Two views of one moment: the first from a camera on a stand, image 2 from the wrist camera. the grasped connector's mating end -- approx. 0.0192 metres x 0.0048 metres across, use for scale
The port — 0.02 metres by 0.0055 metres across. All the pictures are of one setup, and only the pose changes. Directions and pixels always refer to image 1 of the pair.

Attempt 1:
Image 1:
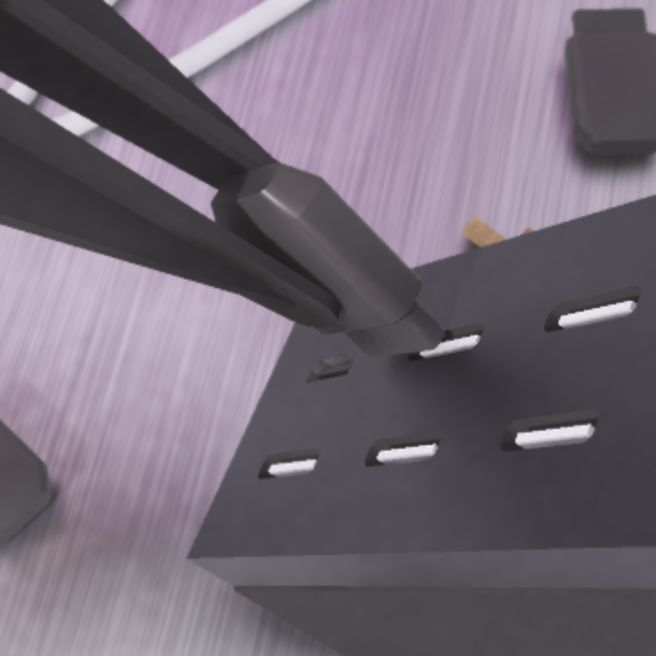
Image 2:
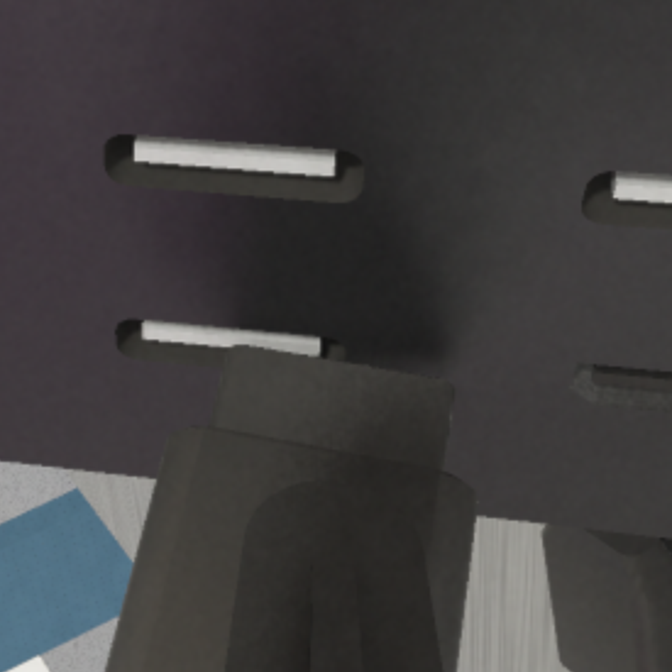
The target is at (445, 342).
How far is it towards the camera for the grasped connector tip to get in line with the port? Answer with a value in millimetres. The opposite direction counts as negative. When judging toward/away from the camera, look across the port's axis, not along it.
8.5
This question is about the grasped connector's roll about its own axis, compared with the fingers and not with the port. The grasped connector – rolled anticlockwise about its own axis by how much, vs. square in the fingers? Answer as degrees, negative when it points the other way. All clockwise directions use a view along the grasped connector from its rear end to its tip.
-0.8
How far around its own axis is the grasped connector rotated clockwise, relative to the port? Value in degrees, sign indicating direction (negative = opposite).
0.0
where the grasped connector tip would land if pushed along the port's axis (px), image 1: (412, 348)

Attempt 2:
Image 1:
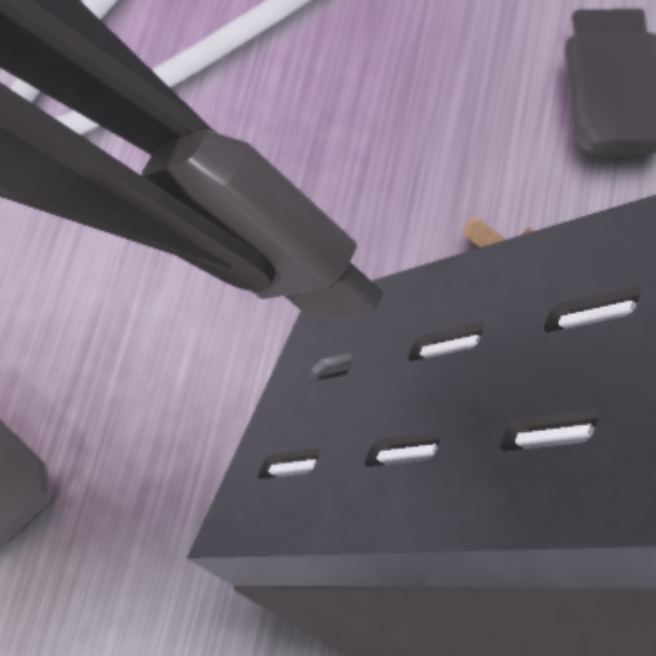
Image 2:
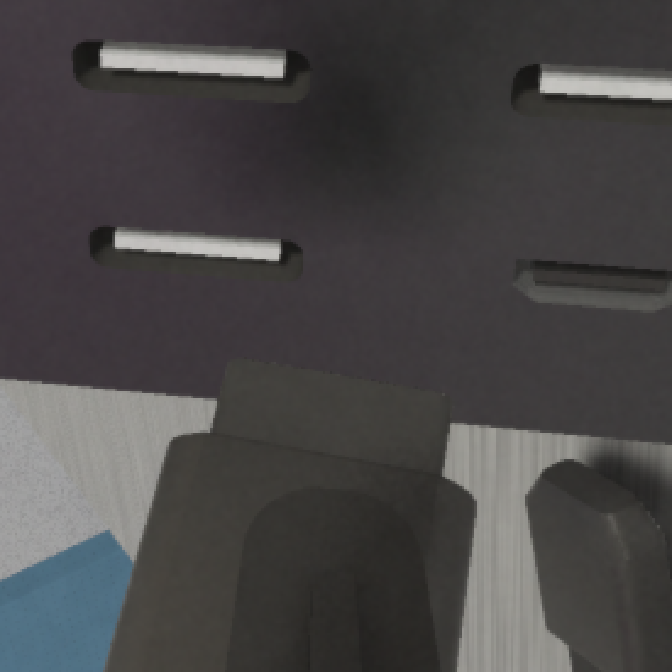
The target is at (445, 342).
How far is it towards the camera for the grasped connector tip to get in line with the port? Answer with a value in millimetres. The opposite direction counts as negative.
13.2
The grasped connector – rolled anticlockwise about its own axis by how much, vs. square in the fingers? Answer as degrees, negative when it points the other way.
-0.4
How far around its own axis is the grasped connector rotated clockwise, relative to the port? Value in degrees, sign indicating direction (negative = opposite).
0.9
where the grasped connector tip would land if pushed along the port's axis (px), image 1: (400, 345)

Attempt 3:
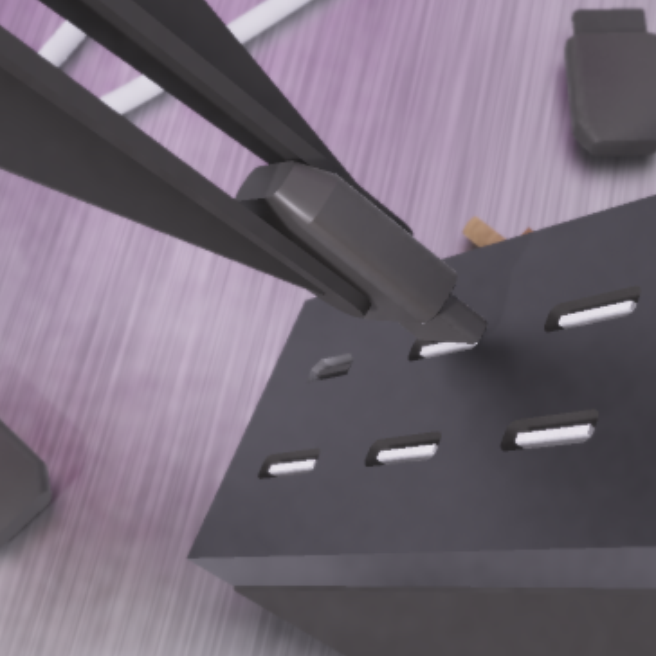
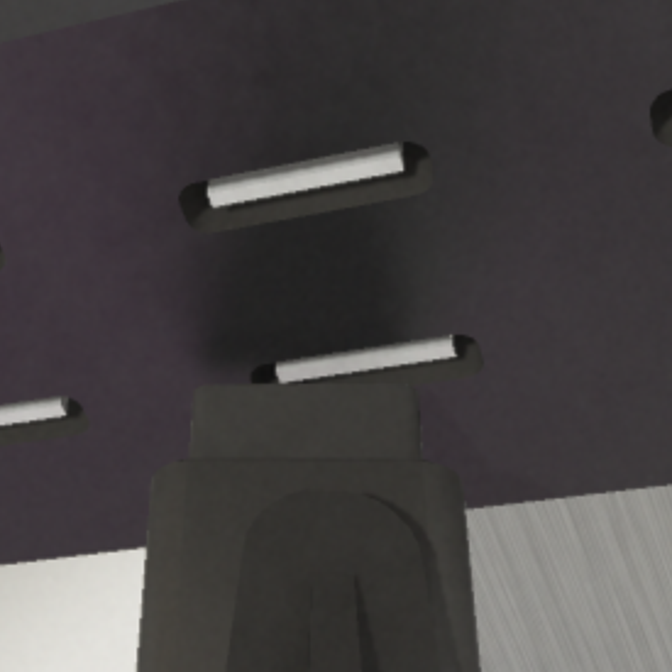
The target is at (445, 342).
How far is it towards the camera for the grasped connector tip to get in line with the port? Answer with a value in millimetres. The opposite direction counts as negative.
-4.7
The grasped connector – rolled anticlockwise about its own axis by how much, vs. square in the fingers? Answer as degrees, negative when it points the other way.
4.2
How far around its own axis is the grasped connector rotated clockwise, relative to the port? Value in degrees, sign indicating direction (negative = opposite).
12.6
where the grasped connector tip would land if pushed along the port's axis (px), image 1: (463, 339)

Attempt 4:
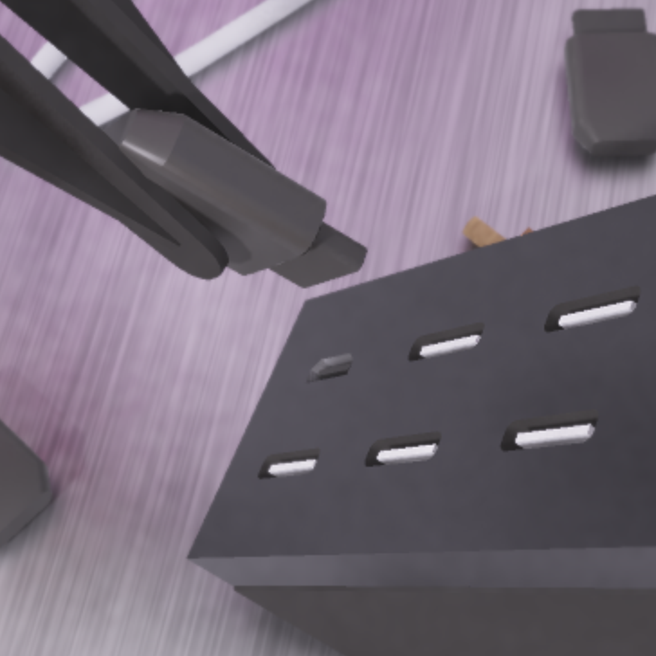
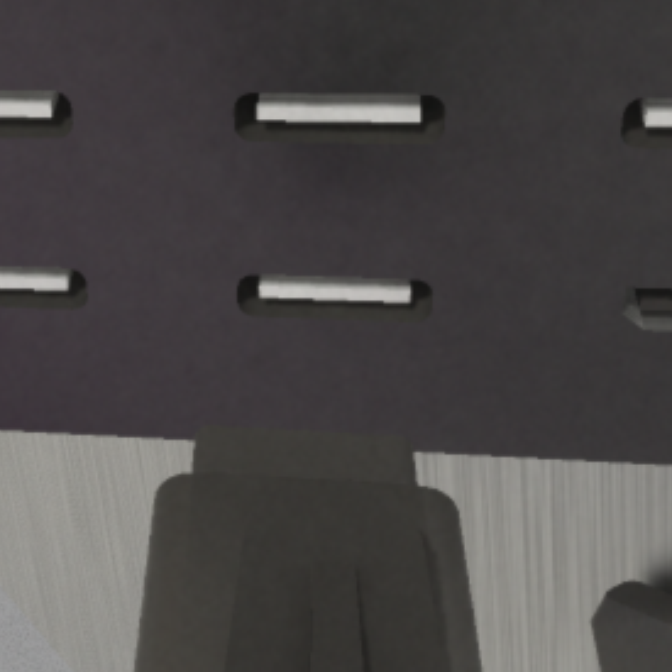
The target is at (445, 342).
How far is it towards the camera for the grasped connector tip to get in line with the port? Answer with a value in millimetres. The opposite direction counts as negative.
-3.2
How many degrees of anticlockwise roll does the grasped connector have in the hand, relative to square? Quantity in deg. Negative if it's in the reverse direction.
-0.3
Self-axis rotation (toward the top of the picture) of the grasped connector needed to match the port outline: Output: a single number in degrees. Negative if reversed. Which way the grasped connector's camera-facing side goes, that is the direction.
2.3
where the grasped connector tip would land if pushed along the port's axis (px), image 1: (448, 352)

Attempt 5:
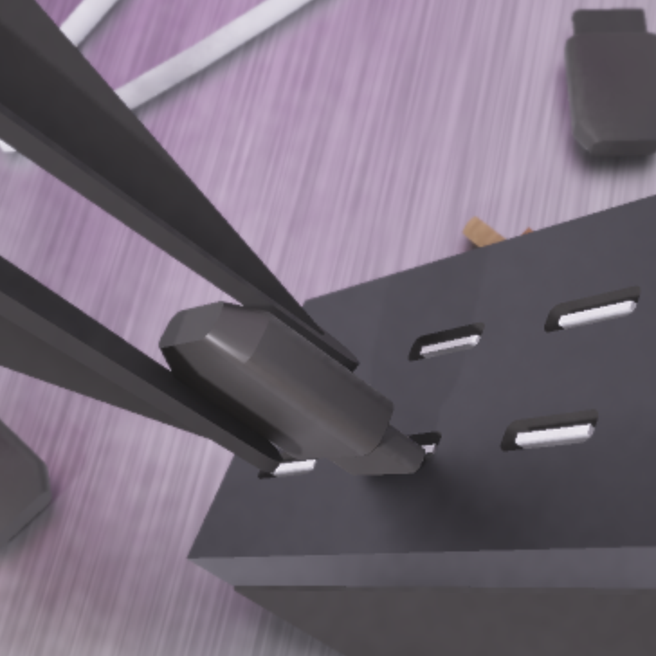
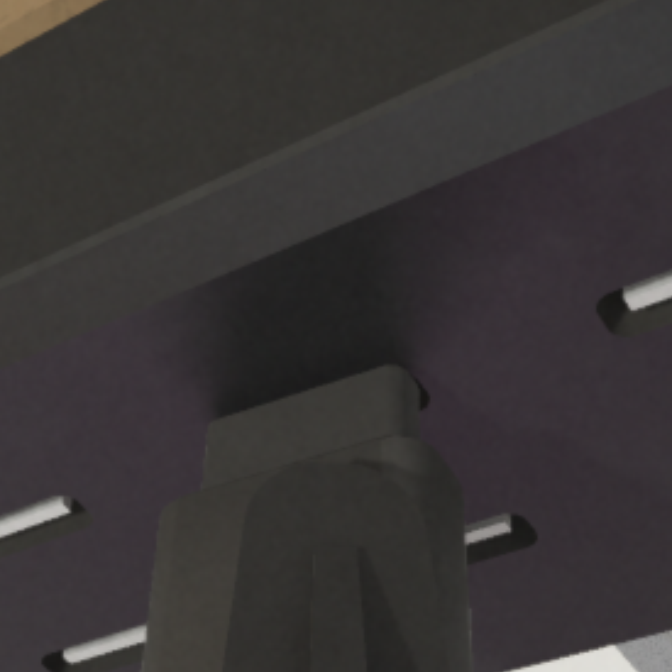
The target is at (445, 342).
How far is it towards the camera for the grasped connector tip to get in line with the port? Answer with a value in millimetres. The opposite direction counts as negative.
-10.0
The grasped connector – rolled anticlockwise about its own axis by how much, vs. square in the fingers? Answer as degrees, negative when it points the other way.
31.0
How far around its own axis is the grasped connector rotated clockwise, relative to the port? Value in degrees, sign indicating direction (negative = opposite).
1.7
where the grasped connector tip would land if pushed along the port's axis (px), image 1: (392, 465)
